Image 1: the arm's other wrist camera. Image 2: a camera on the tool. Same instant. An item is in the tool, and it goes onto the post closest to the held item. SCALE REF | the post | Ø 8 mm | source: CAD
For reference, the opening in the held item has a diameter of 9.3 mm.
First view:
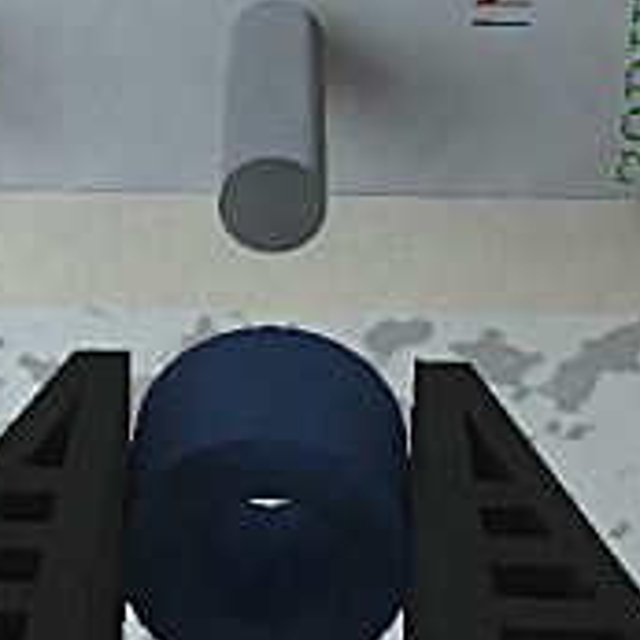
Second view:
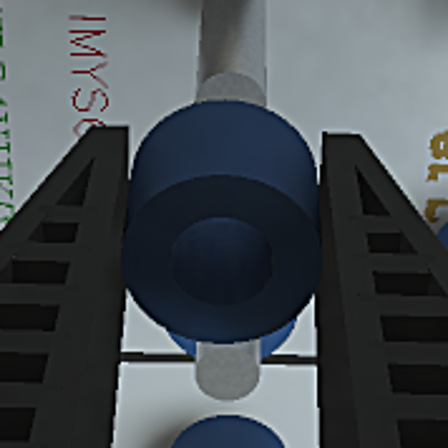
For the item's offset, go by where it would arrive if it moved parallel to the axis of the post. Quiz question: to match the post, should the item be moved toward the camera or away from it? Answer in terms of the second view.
Away from it

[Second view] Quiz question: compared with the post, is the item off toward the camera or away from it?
Toward it

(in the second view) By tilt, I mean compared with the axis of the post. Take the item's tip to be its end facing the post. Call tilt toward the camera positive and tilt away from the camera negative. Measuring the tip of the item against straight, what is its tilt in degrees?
+2°
